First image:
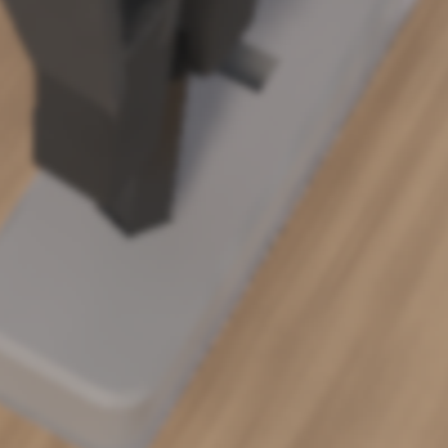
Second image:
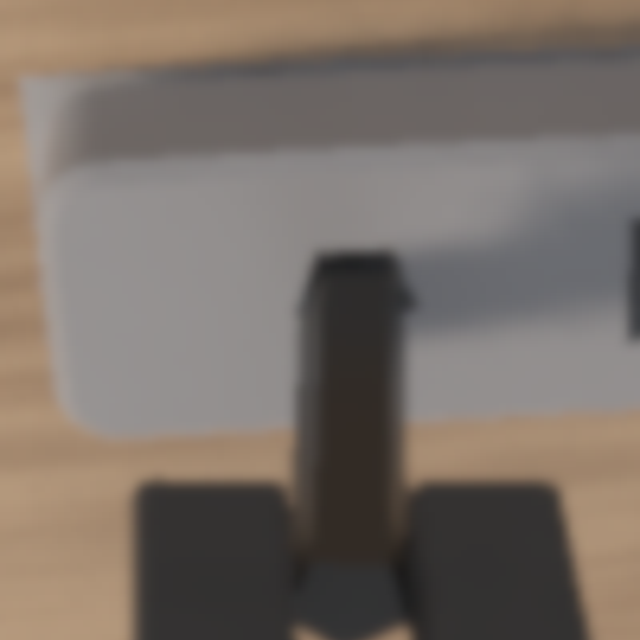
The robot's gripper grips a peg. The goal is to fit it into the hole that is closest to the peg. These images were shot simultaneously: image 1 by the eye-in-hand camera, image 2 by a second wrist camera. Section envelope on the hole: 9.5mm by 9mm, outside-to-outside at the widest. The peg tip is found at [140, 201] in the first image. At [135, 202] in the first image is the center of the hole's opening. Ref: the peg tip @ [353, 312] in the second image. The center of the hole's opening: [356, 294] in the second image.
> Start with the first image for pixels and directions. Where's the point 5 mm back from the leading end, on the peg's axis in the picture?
[141, 183]
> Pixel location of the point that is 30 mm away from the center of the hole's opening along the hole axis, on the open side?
[153, 68]
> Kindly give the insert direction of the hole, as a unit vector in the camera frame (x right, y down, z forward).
[0.00, 0.52, 0.86]
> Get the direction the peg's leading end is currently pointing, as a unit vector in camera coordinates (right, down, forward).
[0.03, 0.46, 0.89]
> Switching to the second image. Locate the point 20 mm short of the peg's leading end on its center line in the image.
[350, 463]
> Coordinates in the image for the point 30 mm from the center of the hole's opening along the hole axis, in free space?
[384, 524]
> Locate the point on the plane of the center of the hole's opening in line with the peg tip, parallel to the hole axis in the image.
[352, 301]
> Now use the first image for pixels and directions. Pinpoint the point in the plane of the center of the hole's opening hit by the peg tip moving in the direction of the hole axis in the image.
[139, 207]
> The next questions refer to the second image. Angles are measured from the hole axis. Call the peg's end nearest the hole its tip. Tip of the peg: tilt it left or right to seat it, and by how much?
Left by 4.4°
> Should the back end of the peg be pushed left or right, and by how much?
Right, 4.4°
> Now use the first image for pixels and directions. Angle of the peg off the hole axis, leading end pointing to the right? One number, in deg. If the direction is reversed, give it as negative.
1.1
